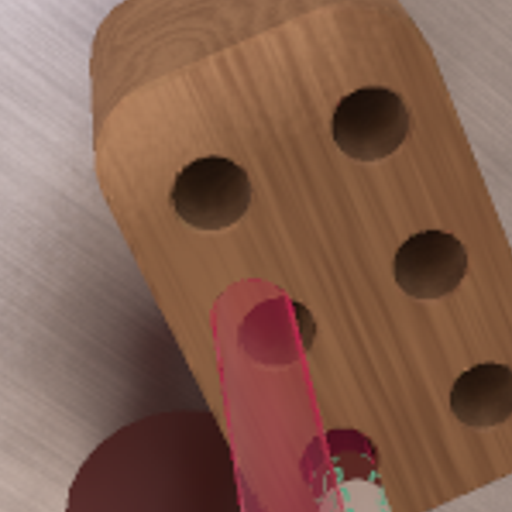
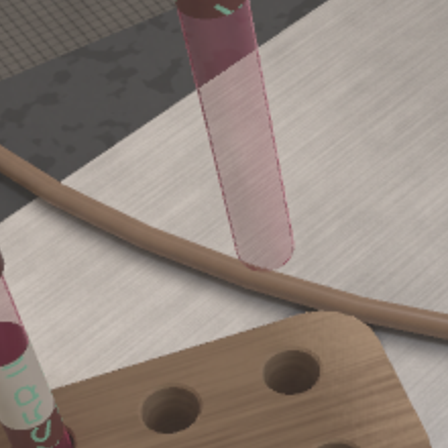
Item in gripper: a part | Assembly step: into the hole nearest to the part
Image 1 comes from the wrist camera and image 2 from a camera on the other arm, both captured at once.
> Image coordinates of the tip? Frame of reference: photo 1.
(251, 311)

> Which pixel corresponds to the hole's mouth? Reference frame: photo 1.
(212, 195)

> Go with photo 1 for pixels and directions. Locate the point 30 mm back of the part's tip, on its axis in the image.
(284, 475)

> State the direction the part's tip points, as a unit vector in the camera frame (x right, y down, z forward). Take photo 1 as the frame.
[-0.16, -0.36, 0.92]

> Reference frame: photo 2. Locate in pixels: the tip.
(266, 252)

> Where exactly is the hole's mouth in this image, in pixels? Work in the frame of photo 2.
(291, 370)

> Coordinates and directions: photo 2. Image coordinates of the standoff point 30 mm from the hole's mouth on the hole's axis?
(273, 246)

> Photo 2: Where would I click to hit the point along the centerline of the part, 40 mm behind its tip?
(217, 25)

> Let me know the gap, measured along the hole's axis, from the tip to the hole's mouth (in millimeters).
30 mm

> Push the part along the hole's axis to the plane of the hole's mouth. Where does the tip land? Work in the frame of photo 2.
(285, 377)

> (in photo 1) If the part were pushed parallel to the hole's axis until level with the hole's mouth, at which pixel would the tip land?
(225, 202)

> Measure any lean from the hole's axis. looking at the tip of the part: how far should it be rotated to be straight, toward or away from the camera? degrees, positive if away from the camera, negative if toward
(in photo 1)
+3°

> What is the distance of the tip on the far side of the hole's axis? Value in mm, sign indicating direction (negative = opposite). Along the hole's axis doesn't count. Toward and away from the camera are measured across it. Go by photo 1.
1

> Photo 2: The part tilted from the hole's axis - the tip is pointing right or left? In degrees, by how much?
Right, 3°
